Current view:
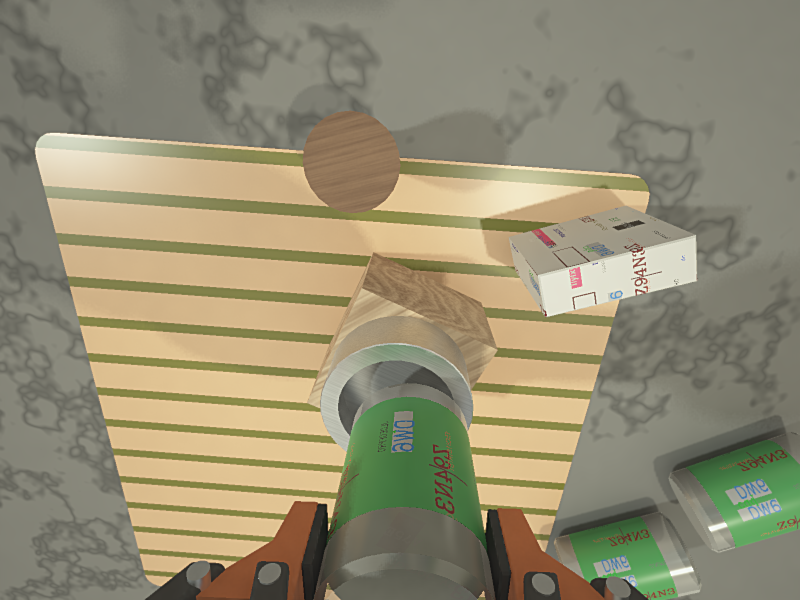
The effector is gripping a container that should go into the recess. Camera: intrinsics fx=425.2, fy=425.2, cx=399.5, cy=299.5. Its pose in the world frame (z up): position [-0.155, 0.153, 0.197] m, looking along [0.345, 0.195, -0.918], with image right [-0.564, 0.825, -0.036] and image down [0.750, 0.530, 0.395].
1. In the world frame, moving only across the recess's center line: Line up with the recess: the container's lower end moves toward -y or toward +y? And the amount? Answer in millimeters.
-y, 7.3 mm
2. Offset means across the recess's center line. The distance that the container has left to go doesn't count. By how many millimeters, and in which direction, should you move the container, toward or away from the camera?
5.3 mm toward the camera
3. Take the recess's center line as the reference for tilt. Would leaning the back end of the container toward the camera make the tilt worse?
Yes
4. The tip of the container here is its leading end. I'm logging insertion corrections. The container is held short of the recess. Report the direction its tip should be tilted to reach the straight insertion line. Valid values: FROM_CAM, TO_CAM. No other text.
TO_CAM
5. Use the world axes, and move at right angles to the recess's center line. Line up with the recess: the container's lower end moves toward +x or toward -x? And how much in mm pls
-x, 1.7 mm
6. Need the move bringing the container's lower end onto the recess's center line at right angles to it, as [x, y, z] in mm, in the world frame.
[-1.7, -7.3, 0.0]
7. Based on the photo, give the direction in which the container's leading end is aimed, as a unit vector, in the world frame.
[0.02, 0.02, -1.00]
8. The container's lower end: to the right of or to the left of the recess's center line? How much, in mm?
Right, 5.3 mm
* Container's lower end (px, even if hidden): (409, 428)
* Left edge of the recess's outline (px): (338, 407)
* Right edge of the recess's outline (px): (454, 413)
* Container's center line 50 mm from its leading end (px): (406, 554)
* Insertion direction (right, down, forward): [0.04, -0.39, 0.92]
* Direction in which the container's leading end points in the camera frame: [0.04, -0.37, 0.93]
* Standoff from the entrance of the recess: 3.0 mm
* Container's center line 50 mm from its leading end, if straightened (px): (406, 559)
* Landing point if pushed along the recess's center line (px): (409, 423)
